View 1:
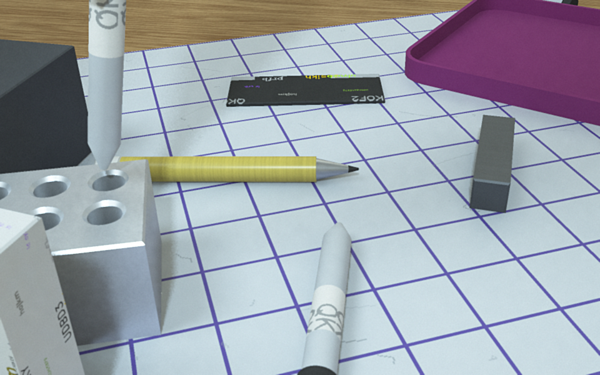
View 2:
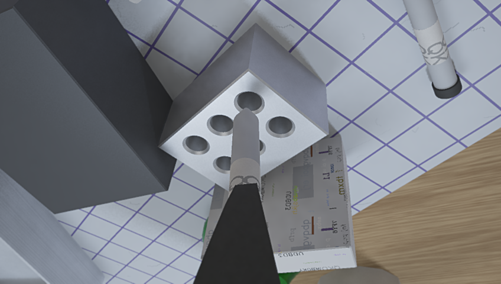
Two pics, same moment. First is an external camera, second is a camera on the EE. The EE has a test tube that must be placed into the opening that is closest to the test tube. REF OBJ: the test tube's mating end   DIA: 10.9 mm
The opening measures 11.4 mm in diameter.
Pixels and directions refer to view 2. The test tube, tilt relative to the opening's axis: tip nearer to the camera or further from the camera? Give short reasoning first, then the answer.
If it were straight, the test tube would be seen about 41° from end-on
It's seen about 31° from end-on
Its rear end leans 41 - 31 = 10° nearer to the camera, so its tip points further from the camera
So: further

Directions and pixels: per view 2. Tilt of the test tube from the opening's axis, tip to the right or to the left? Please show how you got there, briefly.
Tip at [246, 110]
30 mm back along its center line: [245, 150]
If it were straight, that would be at [238, 160]
The difference has a component of 5.3 px to the right
At about 2.59 px/mm, that's 5.3 / 2.59 = 2.0 mm
Its rear end leans asin(2.0 / 30) = 4° that way, so its tip points to the left
So: left
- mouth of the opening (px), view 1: [108, 180]
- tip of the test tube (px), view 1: [103, 168]
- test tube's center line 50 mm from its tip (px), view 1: [107, 26]
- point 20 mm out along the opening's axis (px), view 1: [97, 129]
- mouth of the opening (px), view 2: [249, 103]
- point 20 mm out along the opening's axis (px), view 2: [244, 134]
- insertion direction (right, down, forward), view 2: [0.09, -0.70, 0.71]
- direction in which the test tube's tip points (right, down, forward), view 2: [0.00, -0.57, 0.82]
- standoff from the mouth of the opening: 4.7 mm
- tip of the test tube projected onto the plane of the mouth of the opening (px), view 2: [247, 103]
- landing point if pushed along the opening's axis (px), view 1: [106, 179]
